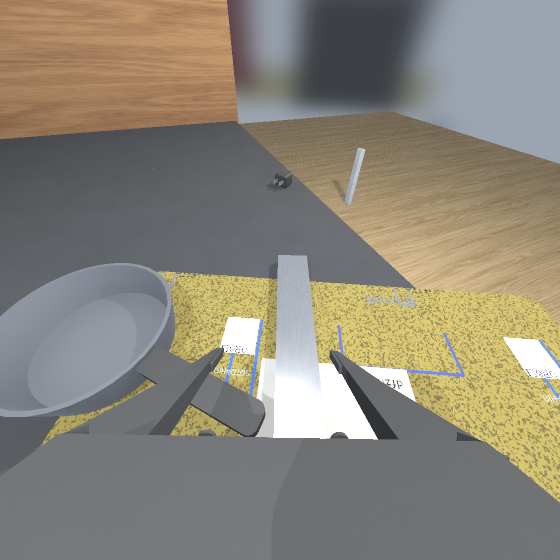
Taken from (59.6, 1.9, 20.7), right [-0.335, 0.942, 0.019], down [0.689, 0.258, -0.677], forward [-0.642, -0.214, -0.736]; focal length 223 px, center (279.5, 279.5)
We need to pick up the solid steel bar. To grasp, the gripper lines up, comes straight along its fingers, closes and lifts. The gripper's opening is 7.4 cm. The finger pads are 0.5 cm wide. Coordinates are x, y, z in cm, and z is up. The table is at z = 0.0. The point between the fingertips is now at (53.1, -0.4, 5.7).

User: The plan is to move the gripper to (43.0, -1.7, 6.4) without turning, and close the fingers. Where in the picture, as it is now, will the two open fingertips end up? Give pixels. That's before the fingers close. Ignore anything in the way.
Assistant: (262, 251) and (337, 253)

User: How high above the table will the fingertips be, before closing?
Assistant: 6.4 cm

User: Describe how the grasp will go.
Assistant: The fingers miss it, and close on air.

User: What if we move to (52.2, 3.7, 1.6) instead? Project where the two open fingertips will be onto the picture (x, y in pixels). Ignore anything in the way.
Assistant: (282, 379) and (371, 381)

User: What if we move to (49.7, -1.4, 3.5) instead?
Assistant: (236, 324) and (320, 326)

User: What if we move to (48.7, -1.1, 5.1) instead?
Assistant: (242, 305) and (328, 307)

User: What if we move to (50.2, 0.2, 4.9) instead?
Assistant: (249, 325) and (340, 327)

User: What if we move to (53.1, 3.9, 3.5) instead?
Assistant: (280, 383) and (381, 385)

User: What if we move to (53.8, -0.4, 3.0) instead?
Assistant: (225, 375) and (320, 377)

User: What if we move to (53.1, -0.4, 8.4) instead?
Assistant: (216, 332) and (336, 334)

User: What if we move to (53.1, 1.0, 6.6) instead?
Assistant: (239, 351) and (351, 354)
